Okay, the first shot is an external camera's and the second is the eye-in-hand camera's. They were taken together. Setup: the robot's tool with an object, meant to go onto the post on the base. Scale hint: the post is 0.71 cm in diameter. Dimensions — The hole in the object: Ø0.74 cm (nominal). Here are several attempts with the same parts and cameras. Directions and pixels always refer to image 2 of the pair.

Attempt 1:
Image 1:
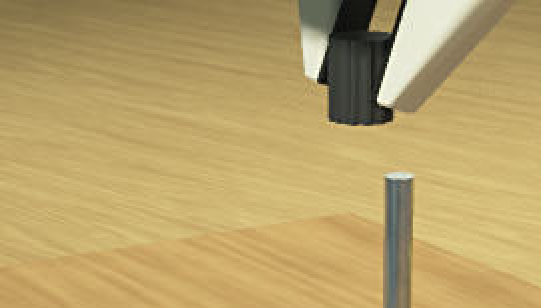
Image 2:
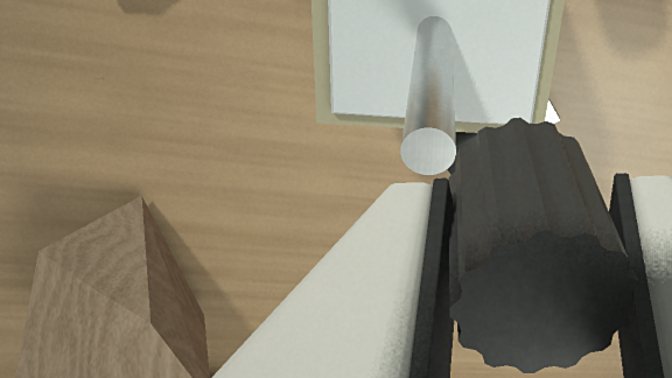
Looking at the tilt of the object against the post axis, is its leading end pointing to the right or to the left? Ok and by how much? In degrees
0°
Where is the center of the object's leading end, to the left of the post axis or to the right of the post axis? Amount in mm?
Right, 10.7 mm
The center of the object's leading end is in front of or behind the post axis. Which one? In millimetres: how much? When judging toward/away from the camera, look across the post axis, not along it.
In front, 2.3 mm
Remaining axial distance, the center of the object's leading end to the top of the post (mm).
12.3 mm

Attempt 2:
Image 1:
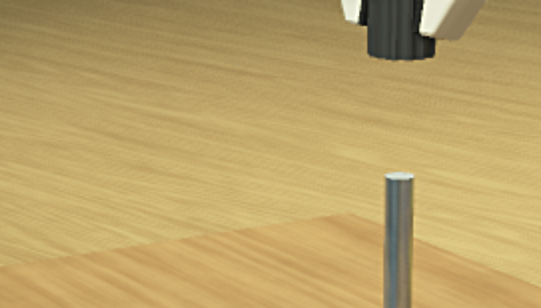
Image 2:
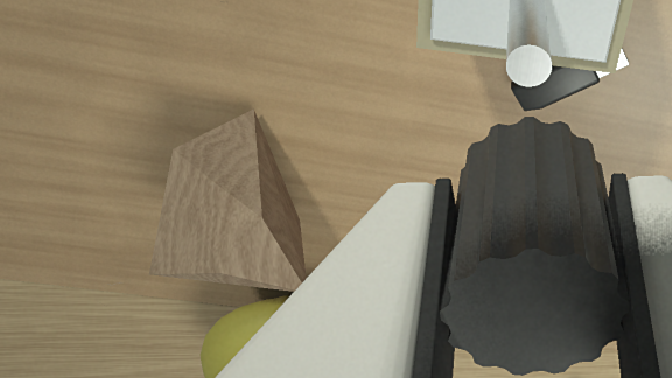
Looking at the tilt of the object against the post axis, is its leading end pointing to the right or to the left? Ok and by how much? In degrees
0°
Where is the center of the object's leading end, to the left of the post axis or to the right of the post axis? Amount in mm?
0.0 mm
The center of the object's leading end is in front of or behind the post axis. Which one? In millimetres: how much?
0.0 mm
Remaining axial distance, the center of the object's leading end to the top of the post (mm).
28.6 mm

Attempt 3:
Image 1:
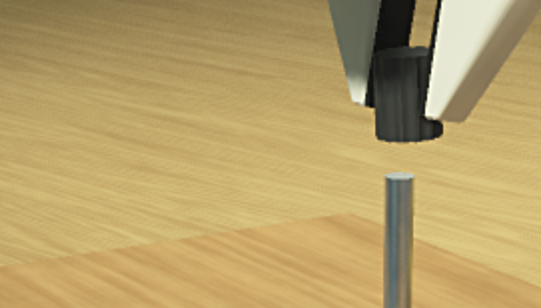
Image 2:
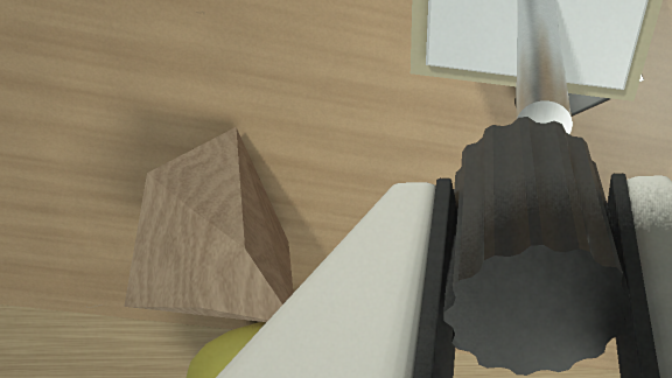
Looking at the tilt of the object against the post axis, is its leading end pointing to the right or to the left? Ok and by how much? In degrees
Left, 3°
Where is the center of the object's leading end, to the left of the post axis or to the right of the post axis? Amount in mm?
Left, 2.3 mm
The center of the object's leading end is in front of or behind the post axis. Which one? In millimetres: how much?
Behind, 0.7 mm
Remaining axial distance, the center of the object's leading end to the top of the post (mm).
9.8 mm
